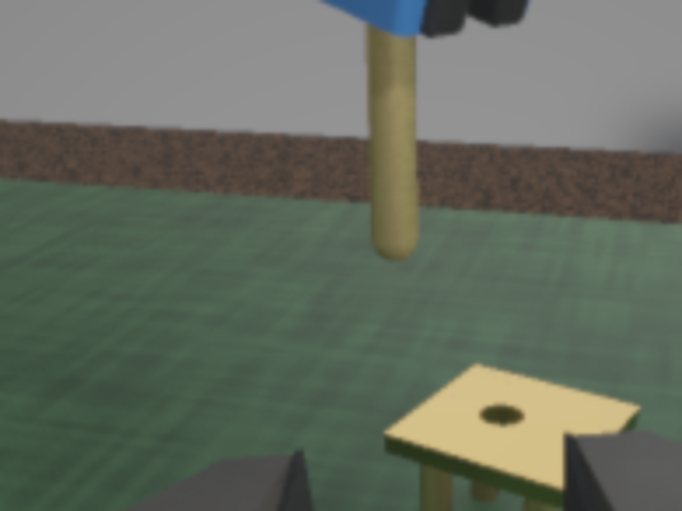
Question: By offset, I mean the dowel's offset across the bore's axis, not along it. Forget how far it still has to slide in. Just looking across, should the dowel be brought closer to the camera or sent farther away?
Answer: farther away
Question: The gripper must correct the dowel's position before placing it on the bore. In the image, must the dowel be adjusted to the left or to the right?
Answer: To the right
